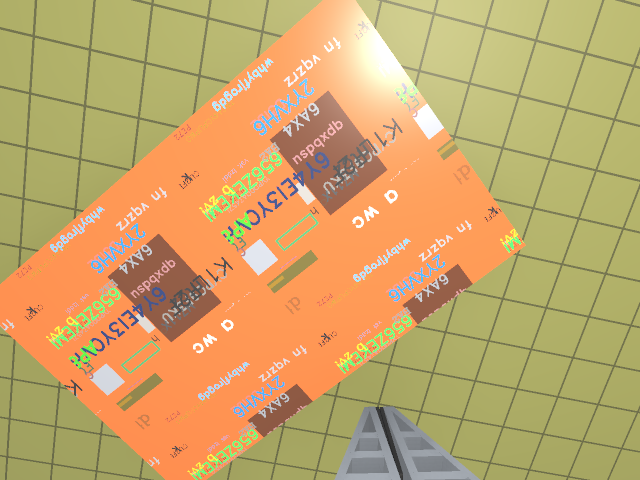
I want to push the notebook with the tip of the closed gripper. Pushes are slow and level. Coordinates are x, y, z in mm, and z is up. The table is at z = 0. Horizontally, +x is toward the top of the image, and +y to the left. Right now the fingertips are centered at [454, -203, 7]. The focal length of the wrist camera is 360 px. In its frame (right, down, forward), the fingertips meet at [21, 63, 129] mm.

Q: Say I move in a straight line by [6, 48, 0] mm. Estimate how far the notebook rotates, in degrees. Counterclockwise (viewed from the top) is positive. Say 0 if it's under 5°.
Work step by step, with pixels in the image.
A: The push goes from [378, 415] to [243, 402].
In the image, it goes mostly left.
The center of mass is at [255, 269].
The push's line passes below the center of mass.
Pushing left, below the center of mass, turns it clockwise.
Answer: -14

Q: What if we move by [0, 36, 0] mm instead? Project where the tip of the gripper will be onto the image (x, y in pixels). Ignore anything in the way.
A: [277, 417]
